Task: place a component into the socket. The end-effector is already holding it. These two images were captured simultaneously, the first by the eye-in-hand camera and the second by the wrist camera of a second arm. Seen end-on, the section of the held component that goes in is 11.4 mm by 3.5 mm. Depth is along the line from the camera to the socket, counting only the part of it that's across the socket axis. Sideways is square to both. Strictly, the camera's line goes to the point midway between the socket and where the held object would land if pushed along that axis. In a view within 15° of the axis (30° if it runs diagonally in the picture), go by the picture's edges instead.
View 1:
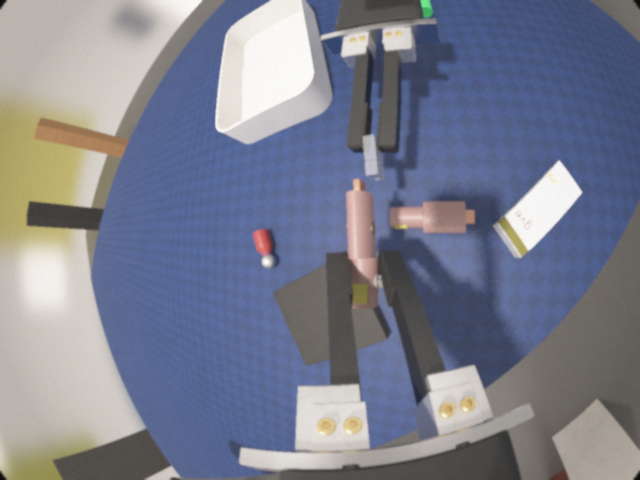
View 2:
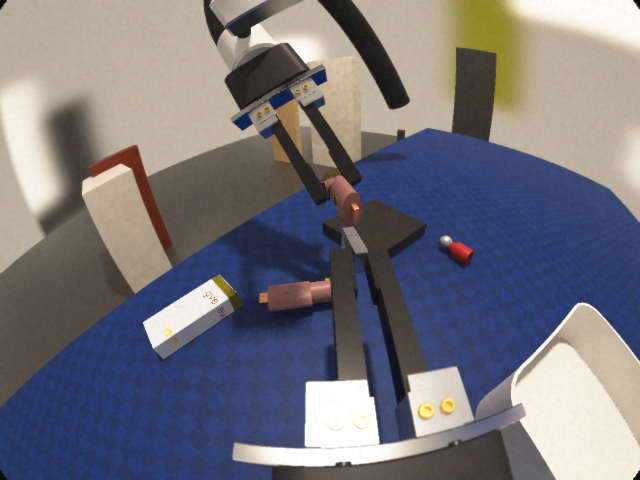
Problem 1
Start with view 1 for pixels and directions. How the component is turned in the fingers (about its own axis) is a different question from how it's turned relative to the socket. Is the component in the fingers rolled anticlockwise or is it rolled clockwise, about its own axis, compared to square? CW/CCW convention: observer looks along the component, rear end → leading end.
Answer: anticlockwise

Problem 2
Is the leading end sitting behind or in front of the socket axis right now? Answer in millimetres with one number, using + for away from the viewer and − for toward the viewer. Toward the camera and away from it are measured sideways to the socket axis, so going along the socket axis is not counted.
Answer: -10

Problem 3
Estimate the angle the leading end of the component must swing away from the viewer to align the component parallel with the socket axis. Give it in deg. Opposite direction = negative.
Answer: 1
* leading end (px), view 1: (359, 181)
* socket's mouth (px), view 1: (375, 177)
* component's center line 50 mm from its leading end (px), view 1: (362, 264)
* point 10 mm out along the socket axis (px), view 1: (376, 192)
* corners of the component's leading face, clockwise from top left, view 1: (353, 179), (359, 178), (364, 182), (359, 183)
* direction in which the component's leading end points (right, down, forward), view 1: [-0.03, -1.00, 0.01]
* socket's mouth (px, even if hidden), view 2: (347, 237)
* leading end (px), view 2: (356, 216)
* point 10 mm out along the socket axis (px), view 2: (343, 229)
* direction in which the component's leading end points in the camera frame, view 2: [0.18, 0.53, -0.83]
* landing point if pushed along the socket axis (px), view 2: (358, 219)
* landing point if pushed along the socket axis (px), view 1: (359, 174)
